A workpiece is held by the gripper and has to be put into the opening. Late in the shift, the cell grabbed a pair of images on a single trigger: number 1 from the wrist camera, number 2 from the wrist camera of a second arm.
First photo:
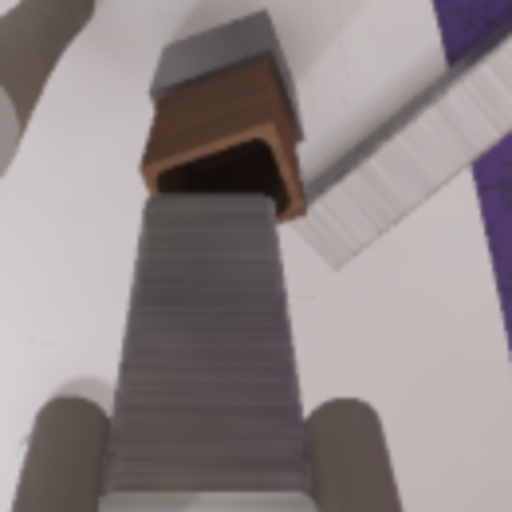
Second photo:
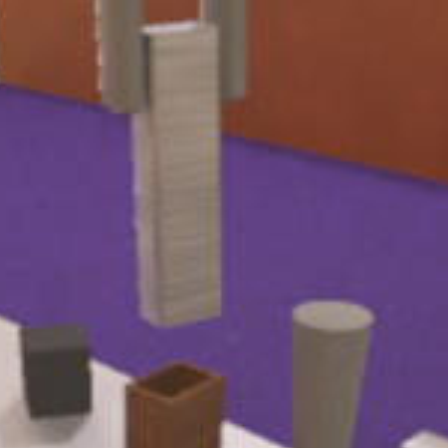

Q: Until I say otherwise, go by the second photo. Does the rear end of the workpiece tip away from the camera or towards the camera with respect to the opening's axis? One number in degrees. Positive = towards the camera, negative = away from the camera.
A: -1
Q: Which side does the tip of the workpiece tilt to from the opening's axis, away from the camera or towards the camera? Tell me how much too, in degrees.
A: 1° towards
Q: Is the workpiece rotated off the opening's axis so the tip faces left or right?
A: Right
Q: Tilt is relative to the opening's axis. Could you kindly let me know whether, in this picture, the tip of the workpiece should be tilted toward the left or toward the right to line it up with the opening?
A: The tip should be tilted toward the left.
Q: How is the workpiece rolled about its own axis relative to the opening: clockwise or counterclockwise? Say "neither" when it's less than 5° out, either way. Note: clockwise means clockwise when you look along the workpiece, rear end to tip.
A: Clockwise
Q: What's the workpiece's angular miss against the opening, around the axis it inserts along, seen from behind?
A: 21 degrees clockwise
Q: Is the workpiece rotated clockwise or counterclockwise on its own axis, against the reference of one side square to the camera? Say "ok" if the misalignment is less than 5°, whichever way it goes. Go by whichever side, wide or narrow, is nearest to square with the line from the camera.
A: Counterclockwise
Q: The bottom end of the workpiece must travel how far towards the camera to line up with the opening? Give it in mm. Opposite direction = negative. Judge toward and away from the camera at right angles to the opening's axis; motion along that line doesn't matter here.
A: 1
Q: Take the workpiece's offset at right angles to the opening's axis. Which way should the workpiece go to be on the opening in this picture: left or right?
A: left
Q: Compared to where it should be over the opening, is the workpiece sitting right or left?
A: right
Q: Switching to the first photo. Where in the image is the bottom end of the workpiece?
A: (208, 236)
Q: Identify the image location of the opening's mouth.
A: (223, 192)
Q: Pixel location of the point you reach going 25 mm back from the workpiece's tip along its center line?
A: (208, 300)
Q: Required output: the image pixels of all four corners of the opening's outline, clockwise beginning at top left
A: (150, 174), (266, 133), (295, 210), (181, 249)
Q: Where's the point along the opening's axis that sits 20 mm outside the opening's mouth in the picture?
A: (221, 229)
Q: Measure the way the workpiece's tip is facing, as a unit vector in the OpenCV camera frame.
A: [-0.01, -0.31, 0.95]
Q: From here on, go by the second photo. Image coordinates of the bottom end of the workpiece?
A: (180, 314)
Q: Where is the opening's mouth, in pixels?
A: (174, 380)
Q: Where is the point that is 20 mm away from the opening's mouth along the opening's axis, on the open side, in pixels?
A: (175, 324)
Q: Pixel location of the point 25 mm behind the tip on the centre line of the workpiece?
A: (179, 238)
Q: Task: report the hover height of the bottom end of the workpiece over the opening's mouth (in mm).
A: 23
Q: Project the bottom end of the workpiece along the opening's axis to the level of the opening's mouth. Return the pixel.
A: (180, 378)
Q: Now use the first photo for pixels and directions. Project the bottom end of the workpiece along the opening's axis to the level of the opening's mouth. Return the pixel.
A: (212, 193)
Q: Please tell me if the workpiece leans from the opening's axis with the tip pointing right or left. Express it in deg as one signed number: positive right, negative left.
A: -2
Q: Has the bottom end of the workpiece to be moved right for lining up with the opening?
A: Yes
